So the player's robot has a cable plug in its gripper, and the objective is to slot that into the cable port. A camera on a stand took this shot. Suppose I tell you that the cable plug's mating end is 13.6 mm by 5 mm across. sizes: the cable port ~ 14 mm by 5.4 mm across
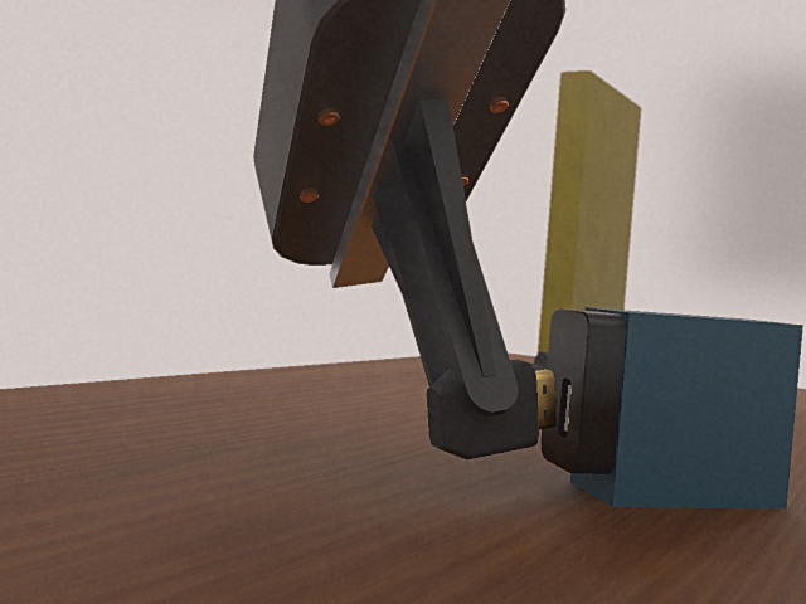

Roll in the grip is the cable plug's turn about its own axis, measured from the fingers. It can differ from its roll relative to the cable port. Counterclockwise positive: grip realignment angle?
+31°
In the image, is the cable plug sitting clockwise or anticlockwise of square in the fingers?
clockwise
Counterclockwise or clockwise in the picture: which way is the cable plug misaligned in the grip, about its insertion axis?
clockwise
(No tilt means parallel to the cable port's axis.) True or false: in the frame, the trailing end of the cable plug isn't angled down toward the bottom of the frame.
False
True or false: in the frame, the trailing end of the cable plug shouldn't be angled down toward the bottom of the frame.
True
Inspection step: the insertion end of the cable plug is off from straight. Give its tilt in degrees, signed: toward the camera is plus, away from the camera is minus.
-9°
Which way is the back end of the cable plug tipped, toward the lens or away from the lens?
Toward the lens
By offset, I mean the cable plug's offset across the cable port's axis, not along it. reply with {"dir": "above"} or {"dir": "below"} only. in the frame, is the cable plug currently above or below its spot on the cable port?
{"dir": "above"}
